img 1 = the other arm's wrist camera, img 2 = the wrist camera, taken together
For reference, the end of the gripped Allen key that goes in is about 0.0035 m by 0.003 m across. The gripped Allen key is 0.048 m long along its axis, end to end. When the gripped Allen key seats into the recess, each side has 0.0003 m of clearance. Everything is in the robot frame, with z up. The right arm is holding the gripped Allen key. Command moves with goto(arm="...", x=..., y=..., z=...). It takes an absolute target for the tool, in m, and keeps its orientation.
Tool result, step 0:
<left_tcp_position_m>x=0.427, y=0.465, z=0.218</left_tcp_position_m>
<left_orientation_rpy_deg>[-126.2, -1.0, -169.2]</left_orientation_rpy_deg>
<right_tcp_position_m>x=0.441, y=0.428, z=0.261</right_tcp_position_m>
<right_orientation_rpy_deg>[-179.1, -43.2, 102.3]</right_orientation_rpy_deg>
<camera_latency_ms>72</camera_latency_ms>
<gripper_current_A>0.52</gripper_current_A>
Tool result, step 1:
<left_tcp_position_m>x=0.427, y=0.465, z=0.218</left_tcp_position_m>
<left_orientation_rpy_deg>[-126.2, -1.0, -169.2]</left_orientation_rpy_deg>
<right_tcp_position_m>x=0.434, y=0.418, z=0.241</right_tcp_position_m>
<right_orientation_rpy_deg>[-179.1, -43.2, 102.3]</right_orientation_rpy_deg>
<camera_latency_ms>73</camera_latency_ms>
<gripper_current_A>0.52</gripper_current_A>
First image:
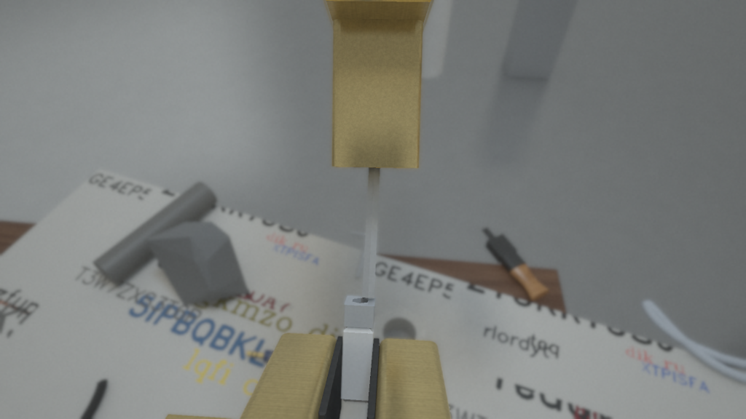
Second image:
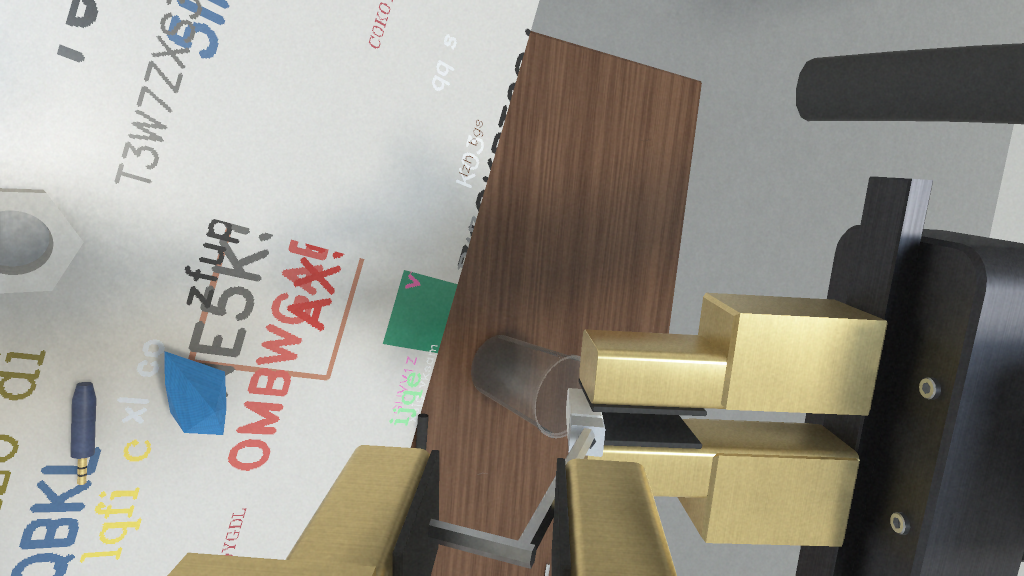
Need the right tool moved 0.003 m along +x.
goto(arm="right", x=0.437, y=0.418, z=0.241)
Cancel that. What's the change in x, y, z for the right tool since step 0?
x=-0.007, y=-0.010, z=-0.020
